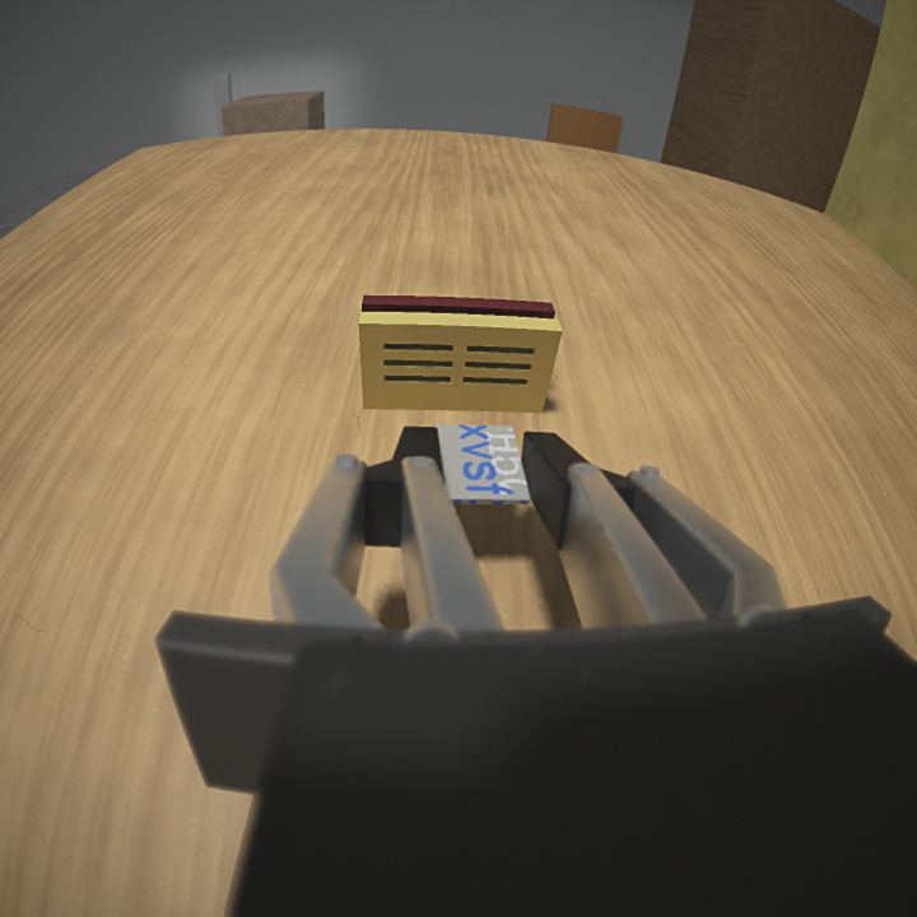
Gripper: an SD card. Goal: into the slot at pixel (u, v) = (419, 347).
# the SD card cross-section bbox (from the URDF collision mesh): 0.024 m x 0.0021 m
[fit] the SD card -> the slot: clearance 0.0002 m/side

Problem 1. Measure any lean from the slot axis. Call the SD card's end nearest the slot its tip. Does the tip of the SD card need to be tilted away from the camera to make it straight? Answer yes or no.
no
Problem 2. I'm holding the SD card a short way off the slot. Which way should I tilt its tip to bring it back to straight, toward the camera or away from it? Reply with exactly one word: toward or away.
toward
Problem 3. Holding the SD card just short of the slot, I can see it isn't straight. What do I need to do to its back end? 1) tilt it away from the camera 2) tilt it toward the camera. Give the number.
1
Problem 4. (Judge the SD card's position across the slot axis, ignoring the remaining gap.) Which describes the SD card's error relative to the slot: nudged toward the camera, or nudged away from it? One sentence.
It's nudged away from the camera.
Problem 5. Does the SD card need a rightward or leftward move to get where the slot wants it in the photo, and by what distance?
Leftward, 16 mm
